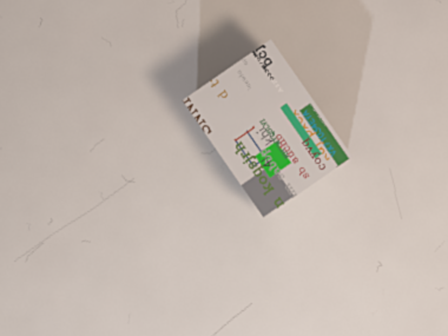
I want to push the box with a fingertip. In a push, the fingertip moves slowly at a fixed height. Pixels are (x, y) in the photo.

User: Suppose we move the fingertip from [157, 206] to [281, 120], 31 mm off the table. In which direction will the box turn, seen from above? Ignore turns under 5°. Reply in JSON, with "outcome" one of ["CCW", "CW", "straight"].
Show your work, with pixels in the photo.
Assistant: In the photo, it goes mostly right.
The center of mass is at [268, 132].
The push's line passes through the center of mass.
Pushing right, through the center of mass, slides it with almost no turn.
Answer: {"outcome": "straight"}
